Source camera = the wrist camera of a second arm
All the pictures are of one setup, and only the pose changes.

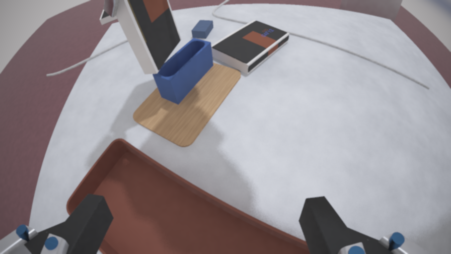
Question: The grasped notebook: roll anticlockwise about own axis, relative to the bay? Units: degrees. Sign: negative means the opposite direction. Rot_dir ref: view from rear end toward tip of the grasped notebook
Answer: 17

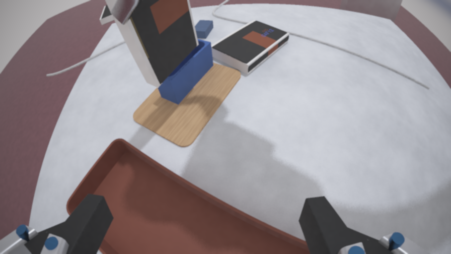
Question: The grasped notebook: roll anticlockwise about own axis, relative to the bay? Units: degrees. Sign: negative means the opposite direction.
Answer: -1

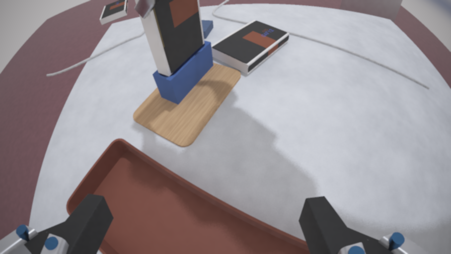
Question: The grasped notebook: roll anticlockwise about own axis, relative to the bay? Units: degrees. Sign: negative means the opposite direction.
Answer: 0

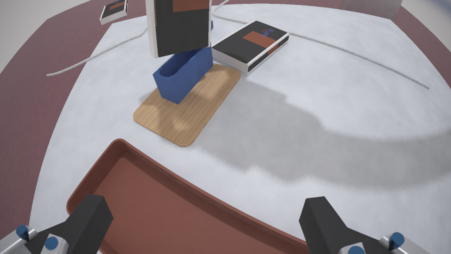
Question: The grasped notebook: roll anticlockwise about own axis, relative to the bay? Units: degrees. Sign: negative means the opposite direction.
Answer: -25

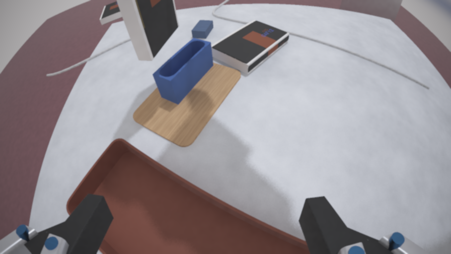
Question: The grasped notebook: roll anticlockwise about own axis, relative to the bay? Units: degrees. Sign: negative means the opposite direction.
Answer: 16

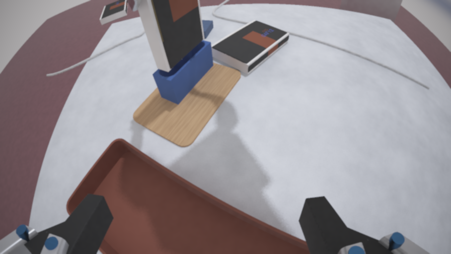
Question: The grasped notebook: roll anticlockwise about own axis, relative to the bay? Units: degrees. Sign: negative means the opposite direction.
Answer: 0

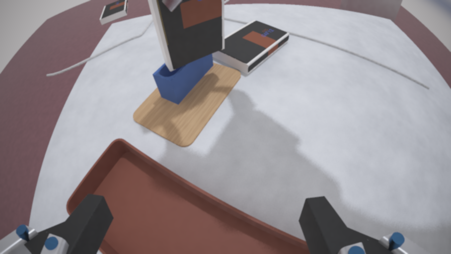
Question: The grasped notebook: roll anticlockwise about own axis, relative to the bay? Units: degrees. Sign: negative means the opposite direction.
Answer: -29

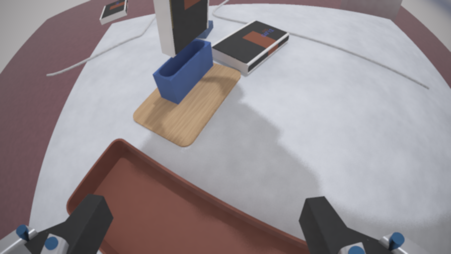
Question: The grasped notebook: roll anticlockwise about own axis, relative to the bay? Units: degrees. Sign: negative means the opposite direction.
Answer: 0
